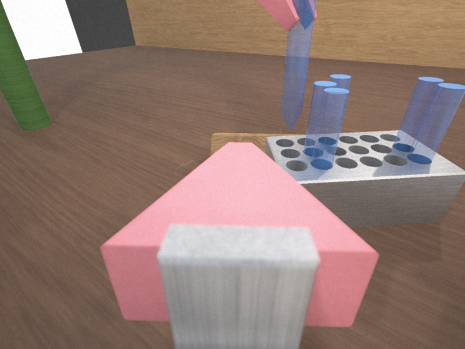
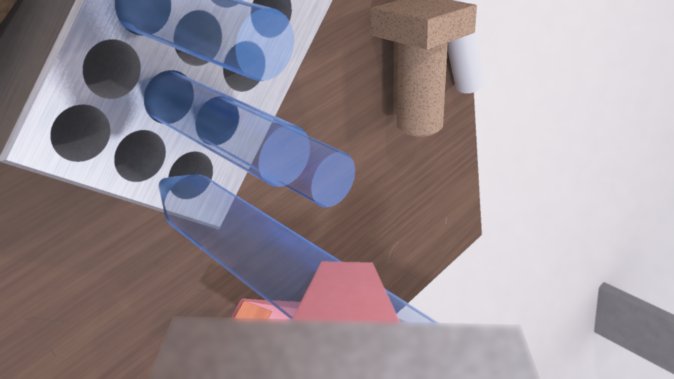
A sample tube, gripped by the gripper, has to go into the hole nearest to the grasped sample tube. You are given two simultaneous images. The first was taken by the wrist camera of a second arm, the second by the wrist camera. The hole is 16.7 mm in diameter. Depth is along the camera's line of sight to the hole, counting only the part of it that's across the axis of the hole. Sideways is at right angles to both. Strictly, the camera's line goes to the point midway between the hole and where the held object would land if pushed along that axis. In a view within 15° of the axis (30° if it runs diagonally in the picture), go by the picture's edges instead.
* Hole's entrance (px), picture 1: (290,153)
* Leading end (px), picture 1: (289,128)
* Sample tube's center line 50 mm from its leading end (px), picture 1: (296,61)
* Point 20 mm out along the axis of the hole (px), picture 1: (292,131)
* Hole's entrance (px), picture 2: (140,156)
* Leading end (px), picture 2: (164,184)
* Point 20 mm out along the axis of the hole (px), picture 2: (173,178)
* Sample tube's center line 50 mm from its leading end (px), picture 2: (274,261)
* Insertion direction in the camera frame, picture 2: [-0.67, -0.35, 0.65]
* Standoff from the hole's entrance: 21 mm
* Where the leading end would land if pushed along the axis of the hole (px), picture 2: (129,159)
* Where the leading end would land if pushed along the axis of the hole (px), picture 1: (287,151)
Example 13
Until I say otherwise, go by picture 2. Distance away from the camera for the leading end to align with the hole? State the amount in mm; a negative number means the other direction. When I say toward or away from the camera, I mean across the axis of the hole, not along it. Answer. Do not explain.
+2
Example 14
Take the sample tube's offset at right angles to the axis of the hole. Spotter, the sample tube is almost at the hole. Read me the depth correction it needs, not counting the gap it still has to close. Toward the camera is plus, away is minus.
-2 mm
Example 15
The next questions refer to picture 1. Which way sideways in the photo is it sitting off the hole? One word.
left
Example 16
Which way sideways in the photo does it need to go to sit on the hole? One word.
right
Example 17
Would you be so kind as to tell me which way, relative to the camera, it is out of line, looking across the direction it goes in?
Away from the camera
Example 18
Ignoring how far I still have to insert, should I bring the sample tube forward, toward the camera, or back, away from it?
I should bring it forward.
